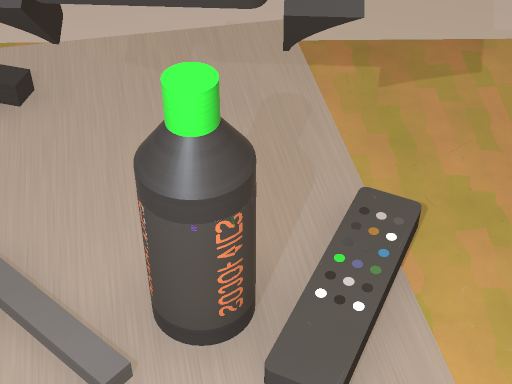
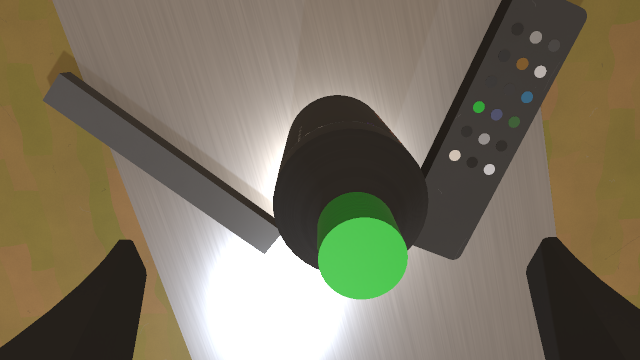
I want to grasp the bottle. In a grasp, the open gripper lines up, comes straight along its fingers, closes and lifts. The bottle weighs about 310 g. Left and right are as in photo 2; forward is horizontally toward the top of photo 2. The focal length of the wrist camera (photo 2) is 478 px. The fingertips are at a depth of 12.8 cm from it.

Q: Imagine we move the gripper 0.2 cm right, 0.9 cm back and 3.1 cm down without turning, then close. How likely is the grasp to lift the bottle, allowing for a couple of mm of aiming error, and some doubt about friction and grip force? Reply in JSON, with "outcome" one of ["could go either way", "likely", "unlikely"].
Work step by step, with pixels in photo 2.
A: Open fingertips: (181, 239) and (497, 237)
Their height above the table: 15.5 cm
Way in: clear.
The fingers overlap it by 1.9 cm from their tips.
Width at the pads: 2.8 cm
Once gripped, the pads press on it head-on.
Weight: about 310 g
Center of mass: (343, 173)
The pads can hold that.
Answer: {"outcome": "likely"}

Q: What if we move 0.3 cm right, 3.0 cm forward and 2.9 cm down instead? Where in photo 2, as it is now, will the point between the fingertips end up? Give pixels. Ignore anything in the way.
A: (344, 126)

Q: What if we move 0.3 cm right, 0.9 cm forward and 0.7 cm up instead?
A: (350, 232)

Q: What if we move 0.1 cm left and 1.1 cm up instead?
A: (335, 273)

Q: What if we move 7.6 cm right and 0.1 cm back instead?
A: (619, 255)

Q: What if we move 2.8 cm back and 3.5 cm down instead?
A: (332, 283)

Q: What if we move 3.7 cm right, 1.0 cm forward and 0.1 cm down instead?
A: (476, 217)
